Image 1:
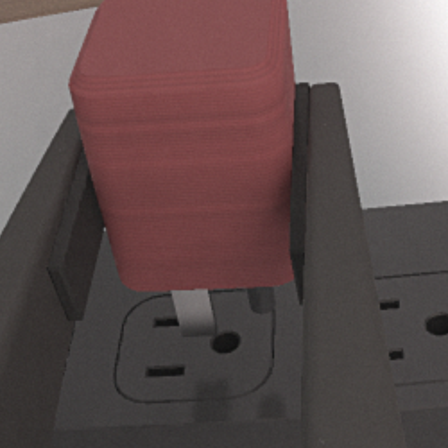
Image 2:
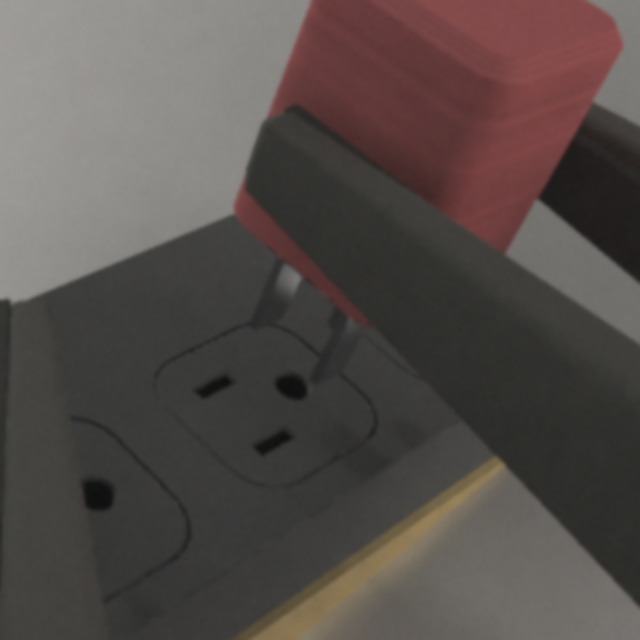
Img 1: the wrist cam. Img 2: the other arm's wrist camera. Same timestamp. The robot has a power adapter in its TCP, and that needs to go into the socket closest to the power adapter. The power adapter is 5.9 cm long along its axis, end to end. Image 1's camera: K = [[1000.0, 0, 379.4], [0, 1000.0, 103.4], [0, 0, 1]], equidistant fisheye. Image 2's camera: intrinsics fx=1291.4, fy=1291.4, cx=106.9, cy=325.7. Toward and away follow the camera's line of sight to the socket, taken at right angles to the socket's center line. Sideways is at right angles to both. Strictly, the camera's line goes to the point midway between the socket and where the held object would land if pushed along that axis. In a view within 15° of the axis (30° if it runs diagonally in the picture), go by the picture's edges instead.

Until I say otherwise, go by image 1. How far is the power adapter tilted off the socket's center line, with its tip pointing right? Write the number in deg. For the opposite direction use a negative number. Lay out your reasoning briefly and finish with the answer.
Tip at (231, 308)
50 mm back along its center line: (188, 77)
If it were straight, that would be at (174, 78)
The difference has a component of 14.0 px right
At about 6.56 px/mm, that's 14.0 / 6.56 = 2.1 mm
Its tail end leans asin(2.1 / 50) = 2° that way, so its tip points left
=> -2
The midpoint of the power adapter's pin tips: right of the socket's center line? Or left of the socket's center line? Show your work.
Tip at (231, 308), socket at (194, 344)
Gap along the axis ≈ 8.2 mm
Pushed straight in, it lands at (239, 337)
Its miss has a component of 44.3 px right
Scale that way ≈ 5.29 px/mm
Offset = 44.3 / 5.29 = 8.4 mm
=> Right
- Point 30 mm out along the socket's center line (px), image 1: (158, 225)
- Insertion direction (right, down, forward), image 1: [0.08, 0.82, 0.57]
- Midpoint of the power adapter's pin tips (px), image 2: (316, 339)
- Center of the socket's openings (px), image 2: (267, 399)
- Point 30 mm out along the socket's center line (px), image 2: (330, 250)
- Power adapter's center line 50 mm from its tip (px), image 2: (452, 53)
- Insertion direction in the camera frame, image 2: [-0.20, 0.71, 0.67]
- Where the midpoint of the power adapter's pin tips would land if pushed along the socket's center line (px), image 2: (300, 376)
